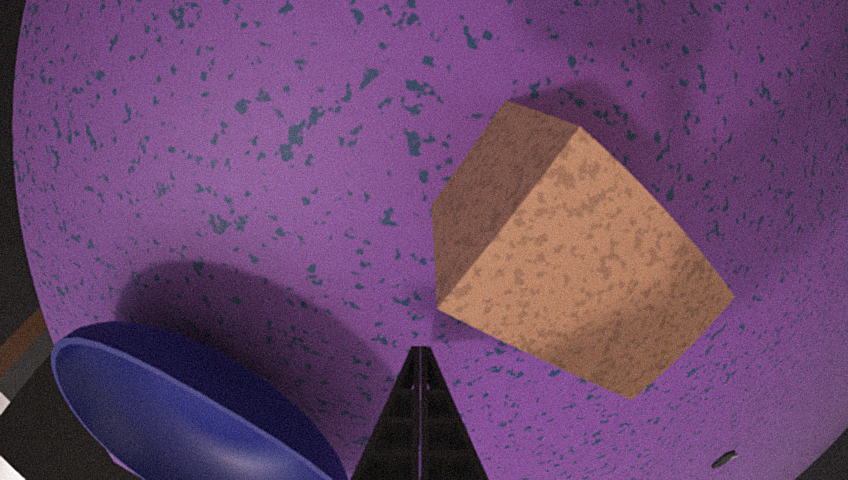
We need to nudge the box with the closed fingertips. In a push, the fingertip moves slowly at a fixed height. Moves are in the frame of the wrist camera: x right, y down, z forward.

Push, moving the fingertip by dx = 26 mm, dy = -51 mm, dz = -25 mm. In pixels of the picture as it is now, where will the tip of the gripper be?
(522, 197)

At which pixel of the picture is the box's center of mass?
(577, 246)

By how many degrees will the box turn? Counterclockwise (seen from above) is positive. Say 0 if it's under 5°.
-40

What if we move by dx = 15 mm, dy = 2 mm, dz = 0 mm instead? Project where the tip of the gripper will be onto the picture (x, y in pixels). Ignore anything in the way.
(466, 366)

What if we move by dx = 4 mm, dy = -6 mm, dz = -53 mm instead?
(438, 422)

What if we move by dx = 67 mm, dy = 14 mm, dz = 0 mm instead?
(602, 384)

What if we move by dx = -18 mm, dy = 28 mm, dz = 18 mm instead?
(375, 407)

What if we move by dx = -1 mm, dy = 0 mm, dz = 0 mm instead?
(416, 360)

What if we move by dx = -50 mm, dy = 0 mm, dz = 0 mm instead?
(277, 353)
